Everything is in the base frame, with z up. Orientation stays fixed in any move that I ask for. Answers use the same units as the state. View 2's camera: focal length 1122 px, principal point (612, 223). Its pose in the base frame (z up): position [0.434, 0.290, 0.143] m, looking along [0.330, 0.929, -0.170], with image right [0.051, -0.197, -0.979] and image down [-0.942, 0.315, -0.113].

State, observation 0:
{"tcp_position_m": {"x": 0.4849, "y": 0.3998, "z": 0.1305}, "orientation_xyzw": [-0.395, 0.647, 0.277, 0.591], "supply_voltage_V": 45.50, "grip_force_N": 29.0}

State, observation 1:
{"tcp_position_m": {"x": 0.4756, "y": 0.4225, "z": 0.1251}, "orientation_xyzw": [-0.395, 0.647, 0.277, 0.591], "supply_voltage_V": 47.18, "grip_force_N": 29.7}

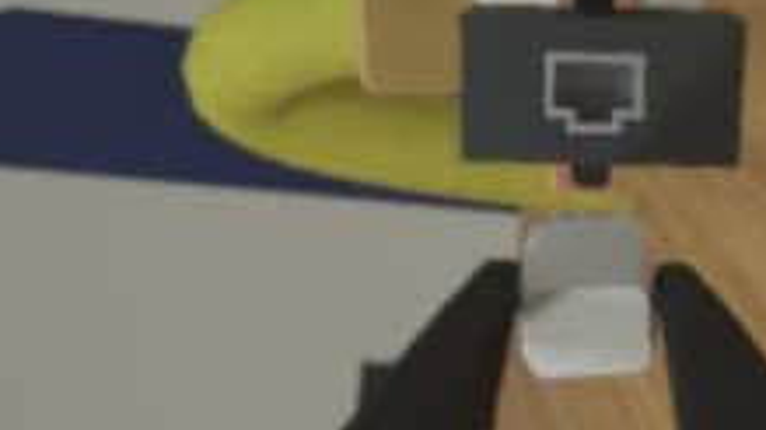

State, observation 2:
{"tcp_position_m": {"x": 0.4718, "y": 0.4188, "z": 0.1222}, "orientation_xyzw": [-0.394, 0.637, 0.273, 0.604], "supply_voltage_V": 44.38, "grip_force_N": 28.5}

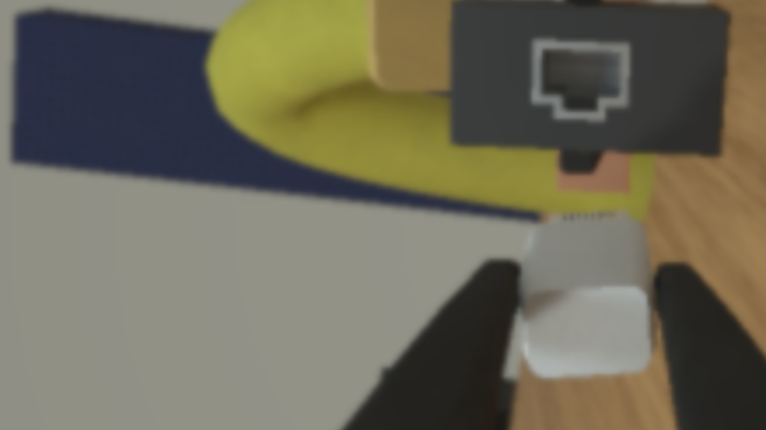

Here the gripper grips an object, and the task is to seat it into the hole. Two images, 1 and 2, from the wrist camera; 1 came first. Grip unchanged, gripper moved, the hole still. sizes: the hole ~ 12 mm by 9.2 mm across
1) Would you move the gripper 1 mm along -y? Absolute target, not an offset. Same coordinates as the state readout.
{"x": 0.4718, "y": 0.4178, "z": 0.1222}
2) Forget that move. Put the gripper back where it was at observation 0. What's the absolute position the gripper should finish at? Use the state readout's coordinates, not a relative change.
{"x": 0.4849, "y": 0.3998, "z": 0.1305}
